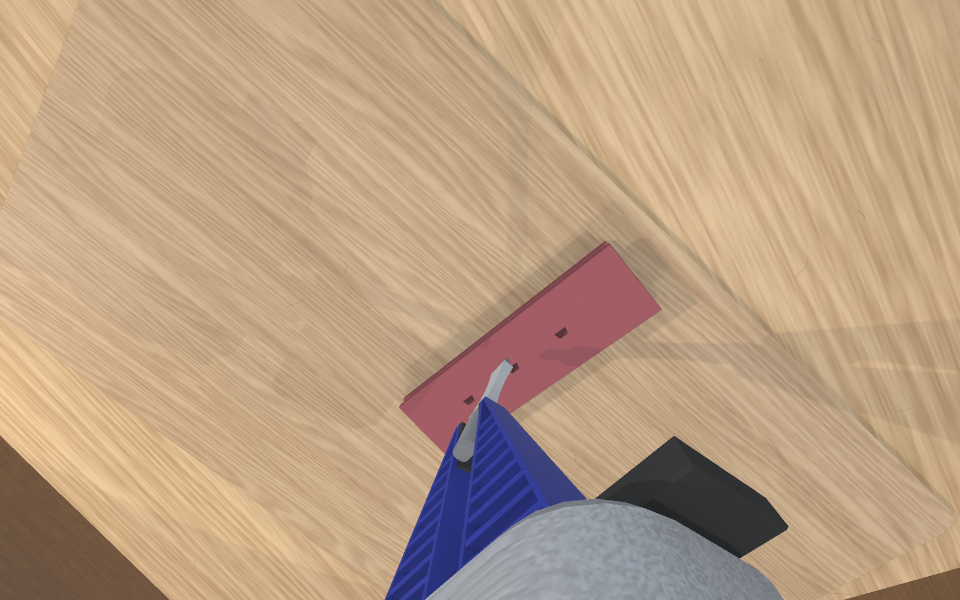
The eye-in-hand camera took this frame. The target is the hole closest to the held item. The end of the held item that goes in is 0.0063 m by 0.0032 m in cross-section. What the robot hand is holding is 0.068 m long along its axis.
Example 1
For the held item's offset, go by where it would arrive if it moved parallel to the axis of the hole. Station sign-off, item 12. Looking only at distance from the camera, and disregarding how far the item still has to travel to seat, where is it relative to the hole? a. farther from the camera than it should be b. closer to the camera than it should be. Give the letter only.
b

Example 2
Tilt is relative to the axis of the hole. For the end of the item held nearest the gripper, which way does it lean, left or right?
left

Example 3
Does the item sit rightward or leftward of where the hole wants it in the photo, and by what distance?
Leftward, 4.5 mm

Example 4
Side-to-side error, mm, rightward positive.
-4.5 mm

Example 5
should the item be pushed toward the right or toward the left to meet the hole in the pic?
toward the right

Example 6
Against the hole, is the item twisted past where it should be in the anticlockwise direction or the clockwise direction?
anticlockwise
